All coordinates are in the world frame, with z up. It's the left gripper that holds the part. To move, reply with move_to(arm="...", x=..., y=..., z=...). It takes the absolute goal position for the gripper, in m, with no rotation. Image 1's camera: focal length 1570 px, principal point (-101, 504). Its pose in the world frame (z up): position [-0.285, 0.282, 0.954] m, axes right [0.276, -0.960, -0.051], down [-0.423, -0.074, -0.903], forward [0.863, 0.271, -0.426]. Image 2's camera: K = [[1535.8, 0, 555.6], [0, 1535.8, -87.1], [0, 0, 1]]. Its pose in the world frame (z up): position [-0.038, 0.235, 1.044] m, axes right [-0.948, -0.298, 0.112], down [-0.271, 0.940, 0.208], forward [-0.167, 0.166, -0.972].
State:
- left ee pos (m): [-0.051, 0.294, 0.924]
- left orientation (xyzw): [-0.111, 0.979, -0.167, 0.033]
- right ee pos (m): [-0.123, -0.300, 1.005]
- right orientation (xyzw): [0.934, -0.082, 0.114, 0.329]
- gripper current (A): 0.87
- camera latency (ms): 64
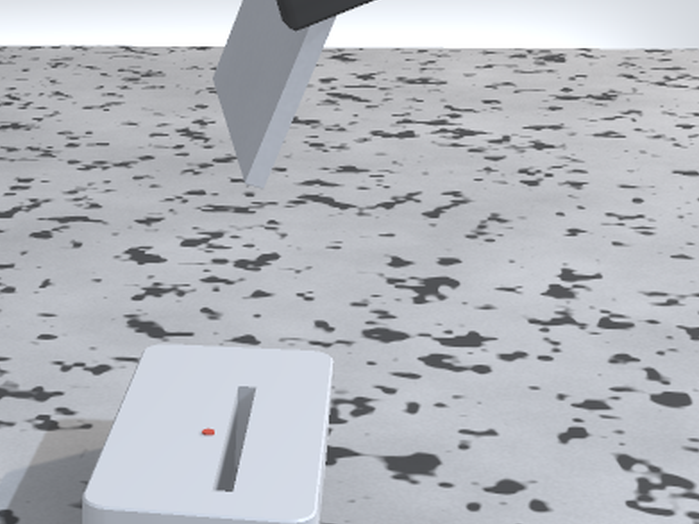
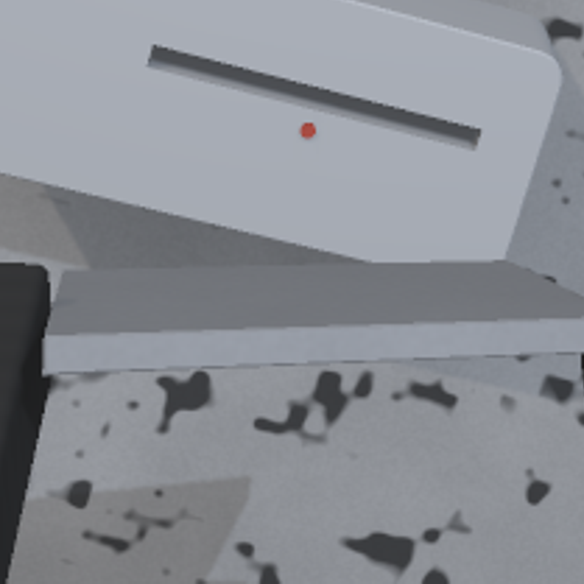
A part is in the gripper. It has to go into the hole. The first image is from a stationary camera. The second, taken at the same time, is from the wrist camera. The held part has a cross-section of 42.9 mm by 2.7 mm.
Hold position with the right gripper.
move_to(arm="right", x=-0.123, y=-0.300, z=1.005)

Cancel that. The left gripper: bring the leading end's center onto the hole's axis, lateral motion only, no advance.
move_to(arm="left", x=-0.051, y=0.292, z=0.924)
